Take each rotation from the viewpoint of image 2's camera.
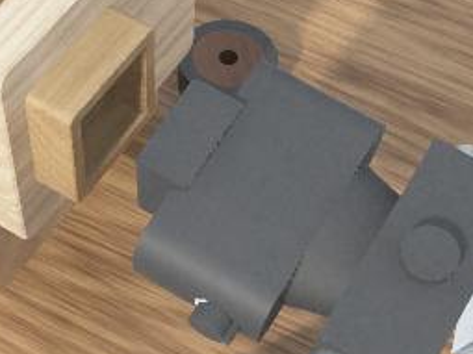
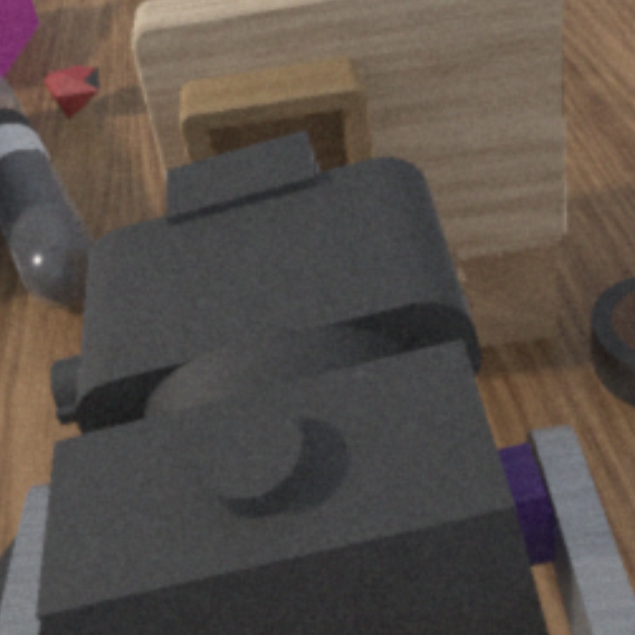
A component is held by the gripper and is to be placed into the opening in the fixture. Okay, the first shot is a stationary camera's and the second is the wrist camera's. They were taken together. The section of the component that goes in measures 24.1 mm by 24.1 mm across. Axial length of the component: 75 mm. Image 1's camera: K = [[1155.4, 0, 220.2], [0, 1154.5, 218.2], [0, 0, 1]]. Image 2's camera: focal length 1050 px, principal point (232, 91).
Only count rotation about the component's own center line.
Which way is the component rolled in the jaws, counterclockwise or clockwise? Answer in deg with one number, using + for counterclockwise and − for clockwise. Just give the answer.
8
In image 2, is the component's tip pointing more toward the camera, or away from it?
Away
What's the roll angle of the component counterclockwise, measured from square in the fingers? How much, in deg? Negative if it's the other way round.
8
